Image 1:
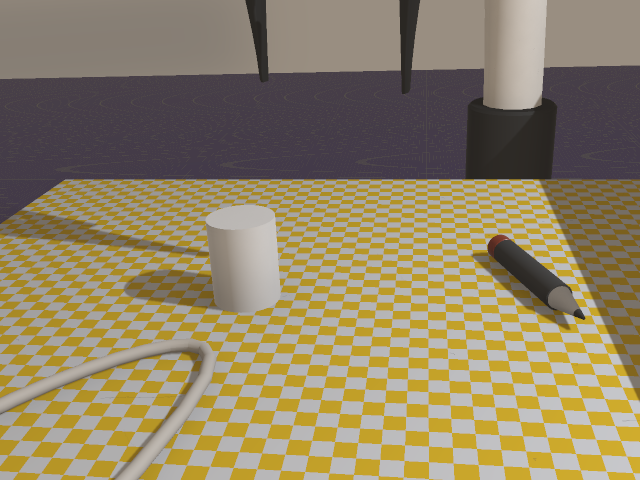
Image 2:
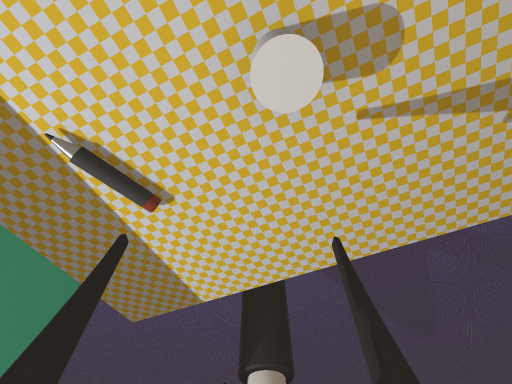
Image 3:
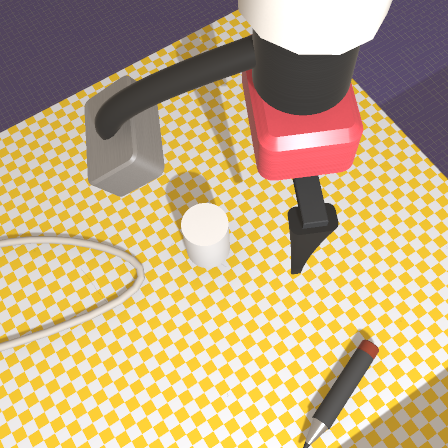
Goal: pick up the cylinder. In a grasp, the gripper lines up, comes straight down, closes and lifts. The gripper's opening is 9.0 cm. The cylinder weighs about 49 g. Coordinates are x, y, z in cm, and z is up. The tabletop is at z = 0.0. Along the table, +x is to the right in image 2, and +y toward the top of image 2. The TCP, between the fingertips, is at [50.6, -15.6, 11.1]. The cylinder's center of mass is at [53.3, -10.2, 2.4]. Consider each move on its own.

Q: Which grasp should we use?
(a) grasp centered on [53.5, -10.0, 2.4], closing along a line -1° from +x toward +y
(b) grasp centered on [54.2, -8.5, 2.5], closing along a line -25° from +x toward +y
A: (a)

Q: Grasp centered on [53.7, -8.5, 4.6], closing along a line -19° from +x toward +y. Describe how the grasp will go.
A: It slips out as the fingers close.

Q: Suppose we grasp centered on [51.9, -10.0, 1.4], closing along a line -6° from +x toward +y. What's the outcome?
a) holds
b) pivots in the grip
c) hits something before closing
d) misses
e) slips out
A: a

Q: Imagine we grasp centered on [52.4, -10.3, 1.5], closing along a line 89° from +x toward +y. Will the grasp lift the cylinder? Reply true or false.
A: true

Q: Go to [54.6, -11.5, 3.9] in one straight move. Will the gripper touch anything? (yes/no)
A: no

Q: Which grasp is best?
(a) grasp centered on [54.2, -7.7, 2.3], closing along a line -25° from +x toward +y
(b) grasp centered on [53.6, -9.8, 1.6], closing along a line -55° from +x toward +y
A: (b)

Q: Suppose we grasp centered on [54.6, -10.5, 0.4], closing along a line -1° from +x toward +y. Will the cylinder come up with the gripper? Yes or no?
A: Yes
